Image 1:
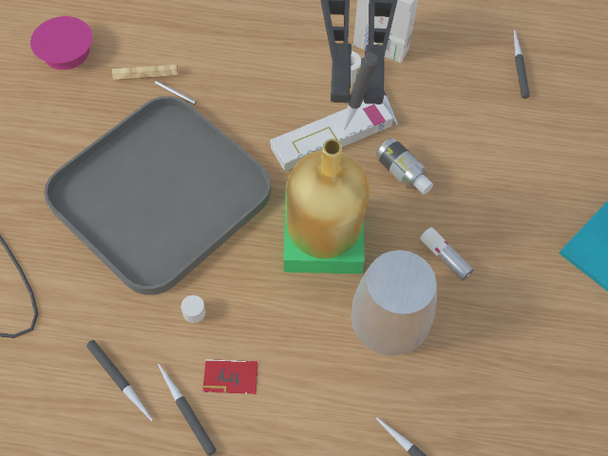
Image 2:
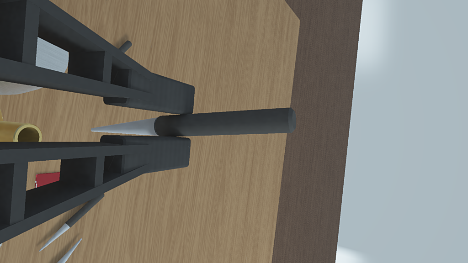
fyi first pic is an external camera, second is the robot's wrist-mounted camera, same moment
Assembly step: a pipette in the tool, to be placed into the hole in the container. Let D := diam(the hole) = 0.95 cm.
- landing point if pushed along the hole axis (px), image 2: [36, 124]
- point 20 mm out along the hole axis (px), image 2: [61, 142]
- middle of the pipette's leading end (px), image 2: [92, 129]
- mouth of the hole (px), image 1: [332, 147]
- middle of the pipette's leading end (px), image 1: [344, 128]
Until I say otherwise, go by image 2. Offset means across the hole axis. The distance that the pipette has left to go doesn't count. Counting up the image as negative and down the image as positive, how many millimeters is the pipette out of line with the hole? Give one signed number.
-6.3 mm
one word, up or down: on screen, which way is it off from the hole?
up
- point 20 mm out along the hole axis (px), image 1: [333, 133]
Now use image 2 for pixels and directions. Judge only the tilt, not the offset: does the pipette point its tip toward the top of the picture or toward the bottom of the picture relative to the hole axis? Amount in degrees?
6° down
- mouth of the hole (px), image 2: [28, 137]
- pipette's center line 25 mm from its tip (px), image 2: [142, 127]
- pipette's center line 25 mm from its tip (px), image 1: [352, 109]
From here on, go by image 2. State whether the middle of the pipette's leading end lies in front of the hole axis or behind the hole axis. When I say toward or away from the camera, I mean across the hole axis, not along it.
behind
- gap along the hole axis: 33.2 mm
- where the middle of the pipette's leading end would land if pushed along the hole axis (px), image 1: [341, 152]
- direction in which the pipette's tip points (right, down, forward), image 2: [-0.92, 0.03, 0.38]
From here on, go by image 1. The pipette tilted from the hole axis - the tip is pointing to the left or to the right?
left
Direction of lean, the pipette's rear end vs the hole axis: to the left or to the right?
right
